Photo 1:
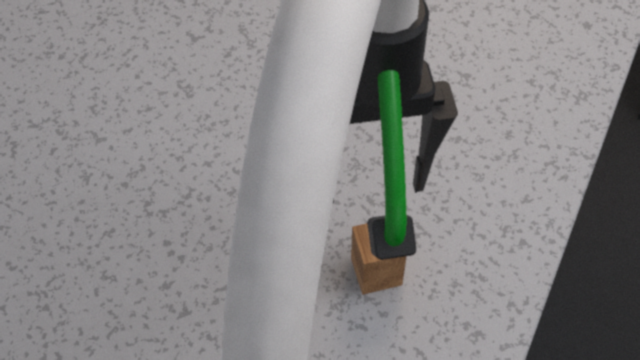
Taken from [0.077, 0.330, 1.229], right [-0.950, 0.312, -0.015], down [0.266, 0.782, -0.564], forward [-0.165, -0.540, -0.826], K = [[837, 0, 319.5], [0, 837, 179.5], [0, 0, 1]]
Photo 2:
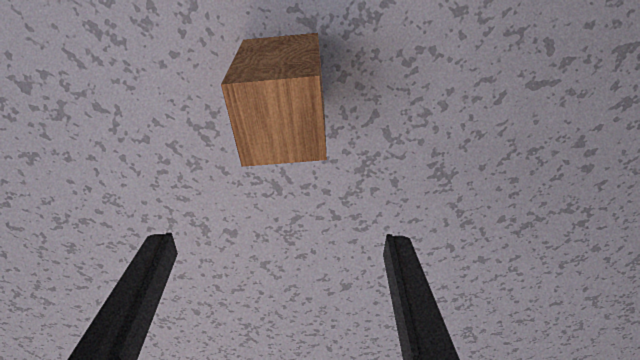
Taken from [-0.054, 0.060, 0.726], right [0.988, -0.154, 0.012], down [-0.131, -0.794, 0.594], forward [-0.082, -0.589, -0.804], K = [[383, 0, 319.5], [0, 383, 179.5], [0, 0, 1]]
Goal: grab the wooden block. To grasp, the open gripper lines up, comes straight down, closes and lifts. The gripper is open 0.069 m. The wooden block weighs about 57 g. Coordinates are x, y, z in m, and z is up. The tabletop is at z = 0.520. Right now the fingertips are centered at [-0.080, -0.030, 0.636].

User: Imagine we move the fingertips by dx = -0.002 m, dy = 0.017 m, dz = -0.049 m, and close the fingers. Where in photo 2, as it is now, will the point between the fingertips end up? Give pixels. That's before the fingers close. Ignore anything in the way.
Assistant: [275, 127]

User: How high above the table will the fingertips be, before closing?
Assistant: 0.067 m

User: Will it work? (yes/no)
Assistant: no
